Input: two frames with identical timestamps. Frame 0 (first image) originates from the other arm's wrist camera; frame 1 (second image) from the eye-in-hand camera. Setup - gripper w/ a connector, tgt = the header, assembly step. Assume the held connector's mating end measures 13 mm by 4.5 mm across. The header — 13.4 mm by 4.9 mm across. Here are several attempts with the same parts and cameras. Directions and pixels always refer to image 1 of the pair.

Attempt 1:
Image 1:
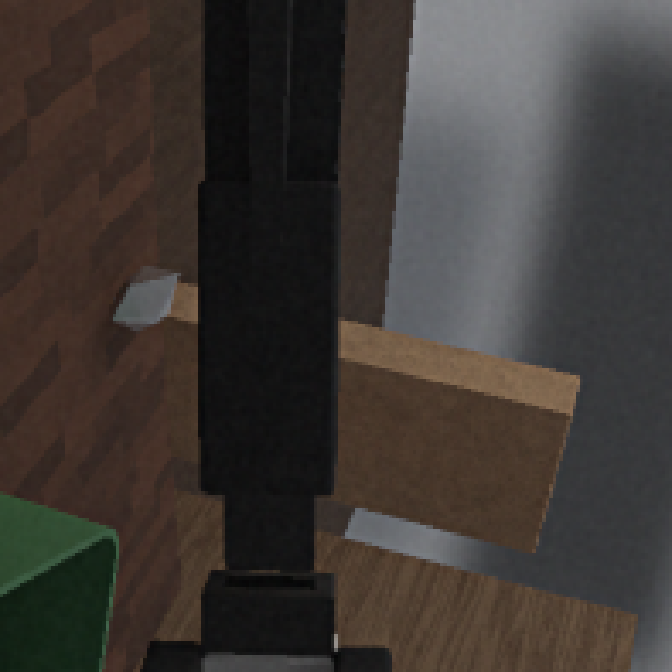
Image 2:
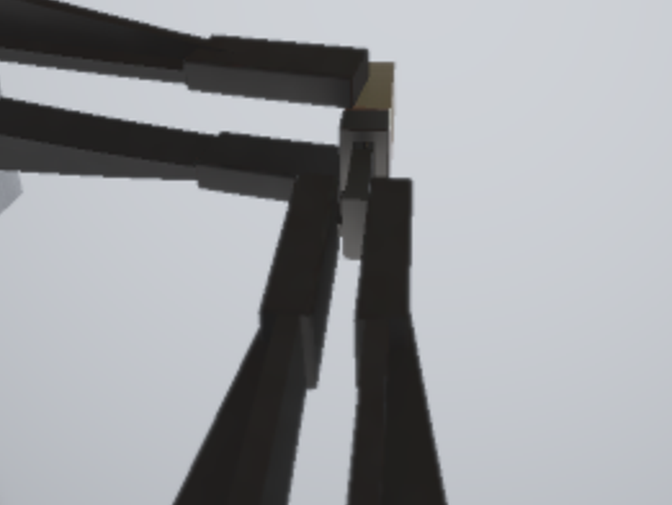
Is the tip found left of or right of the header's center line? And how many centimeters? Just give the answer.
0.00 cm

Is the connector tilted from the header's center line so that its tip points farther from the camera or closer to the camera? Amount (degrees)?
0°

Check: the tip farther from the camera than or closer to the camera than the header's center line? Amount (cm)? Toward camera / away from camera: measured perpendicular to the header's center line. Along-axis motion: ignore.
0.00 cm

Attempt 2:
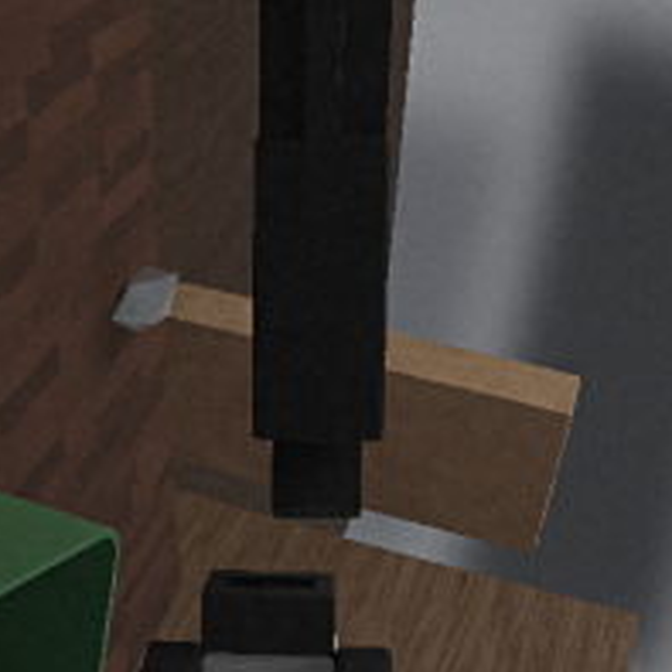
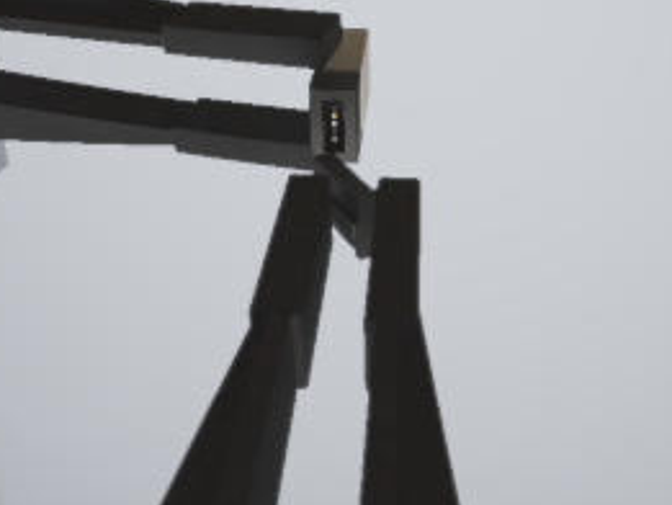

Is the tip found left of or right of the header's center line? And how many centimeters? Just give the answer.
right, 0.68 cm

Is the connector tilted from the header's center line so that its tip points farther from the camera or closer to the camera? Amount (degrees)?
closer, 33°

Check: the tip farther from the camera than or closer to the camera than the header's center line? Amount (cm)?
closer, 0.17 cm

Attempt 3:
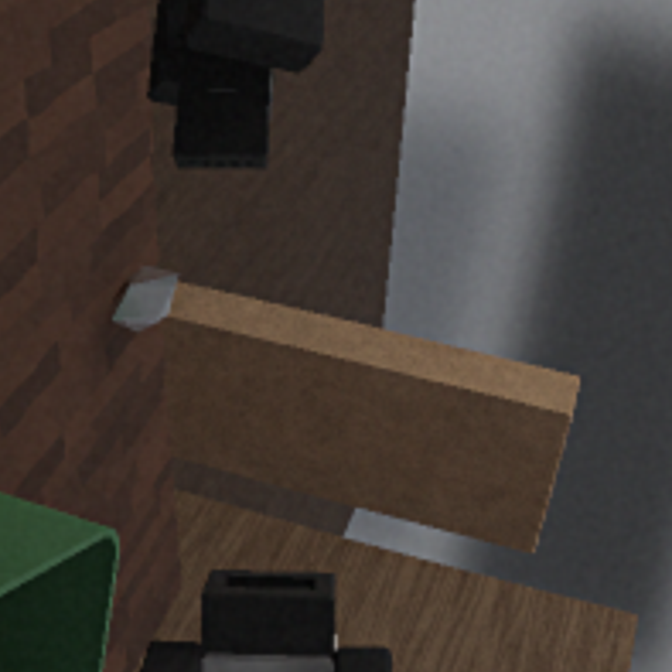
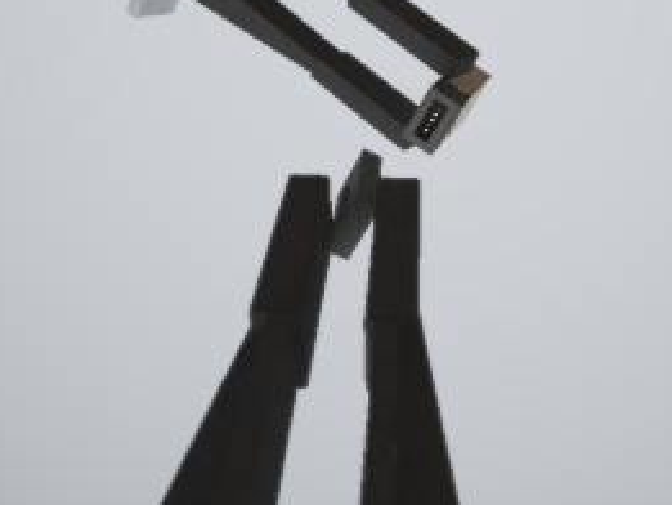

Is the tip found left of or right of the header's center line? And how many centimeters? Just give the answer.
left, 0.72 cm

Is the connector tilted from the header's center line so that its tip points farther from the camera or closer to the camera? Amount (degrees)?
closer, 21°

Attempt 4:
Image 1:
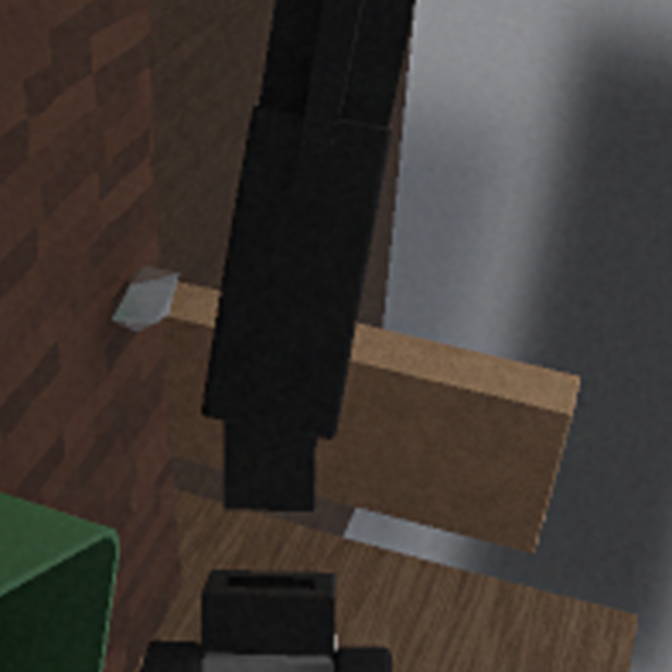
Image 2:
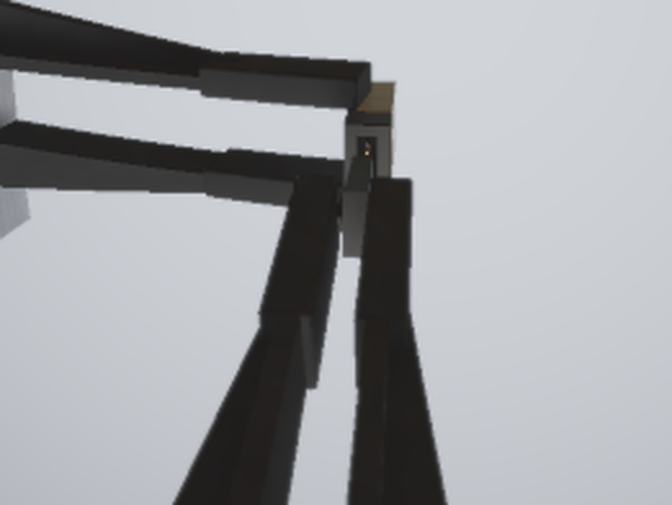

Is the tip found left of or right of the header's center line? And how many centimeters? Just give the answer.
0.00 cm

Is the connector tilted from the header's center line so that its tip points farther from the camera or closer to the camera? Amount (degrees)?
0°

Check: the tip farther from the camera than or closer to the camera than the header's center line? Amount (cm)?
0.00 cm

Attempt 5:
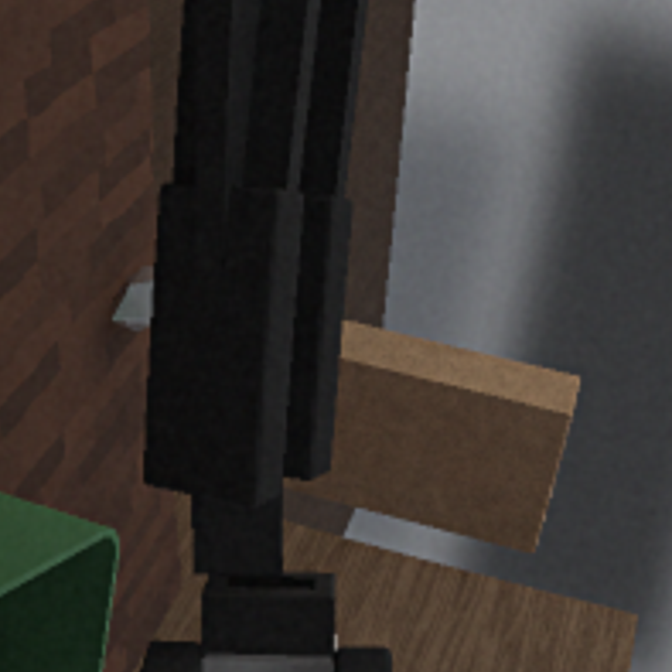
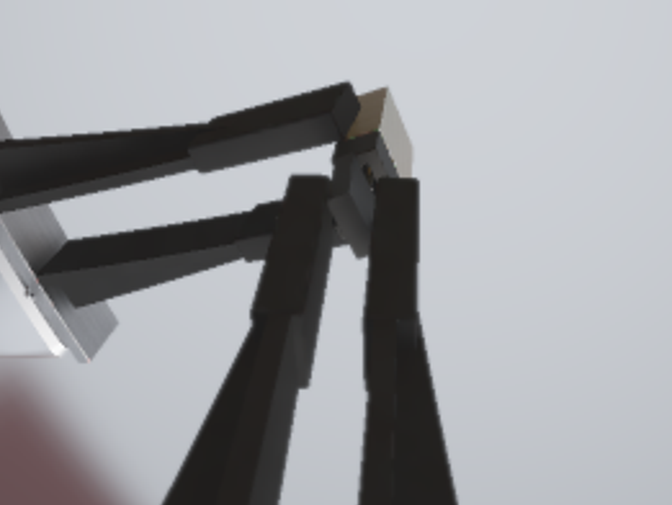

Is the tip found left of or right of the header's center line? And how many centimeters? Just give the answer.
left, 0.46 cm

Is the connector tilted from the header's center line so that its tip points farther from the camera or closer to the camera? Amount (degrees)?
closer, 5°

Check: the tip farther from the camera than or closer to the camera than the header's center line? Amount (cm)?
closer, 0.07 cm
